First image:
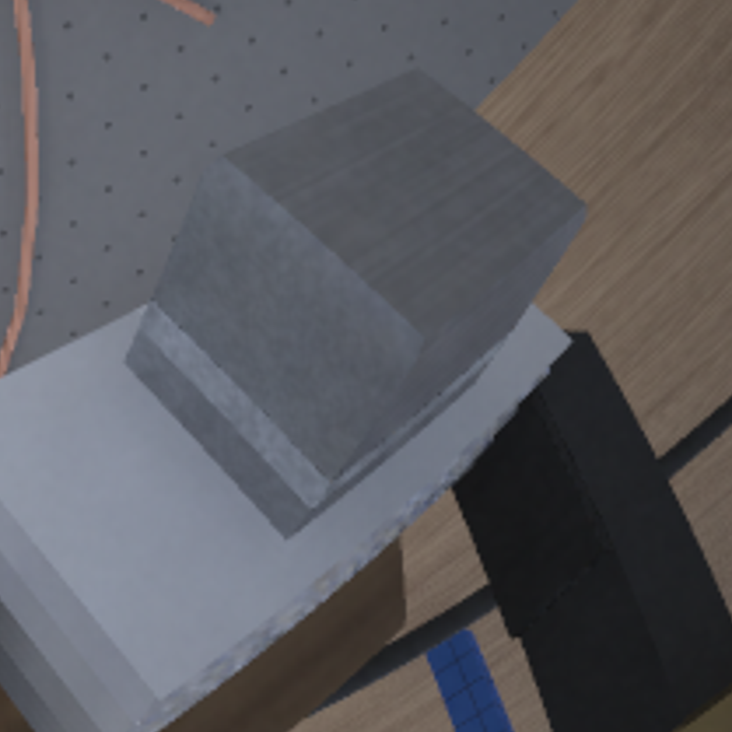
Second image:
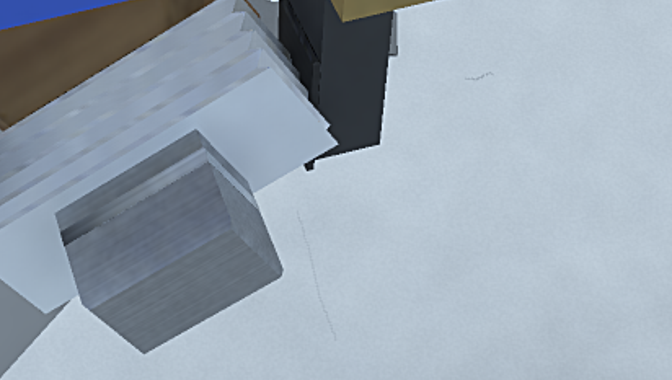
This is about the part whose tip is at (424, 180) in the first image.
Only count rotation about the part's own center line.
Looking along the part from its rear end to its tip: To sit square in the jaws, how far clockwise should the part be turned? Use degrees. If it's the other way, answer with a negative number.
-29

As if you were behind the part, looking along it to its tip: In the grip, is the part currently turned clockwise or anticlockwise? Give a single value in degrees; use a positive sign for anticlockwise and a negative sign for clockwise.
-29

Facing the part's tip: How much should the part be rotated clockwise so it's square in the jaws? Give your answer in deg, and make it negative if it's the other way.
29

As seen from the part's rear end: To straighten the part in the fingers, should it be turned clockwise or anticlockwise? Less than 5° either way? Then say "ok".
Anticlockwise

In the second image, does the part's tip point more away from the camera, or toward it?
Toward
